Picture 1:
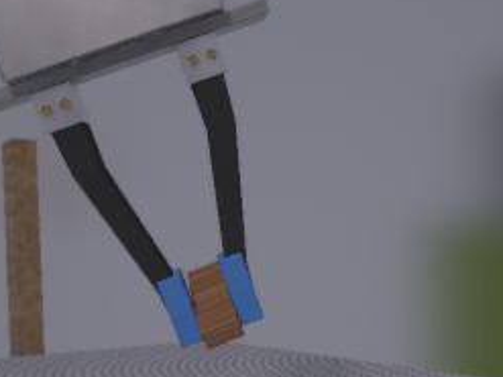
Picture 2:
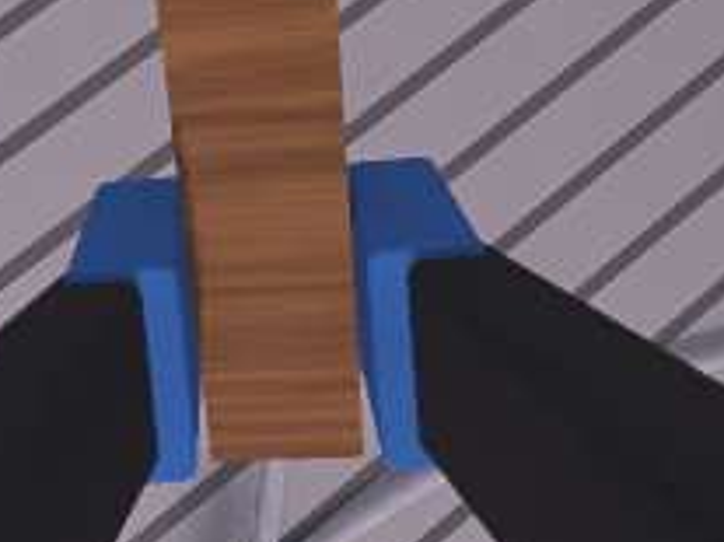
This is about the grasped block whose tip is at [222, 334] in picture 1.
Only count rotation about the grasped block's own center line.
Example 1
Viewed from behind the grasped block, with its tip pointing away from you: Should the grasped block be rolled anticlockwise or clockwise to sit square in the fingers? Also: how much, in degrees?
anticlockwise, 2°
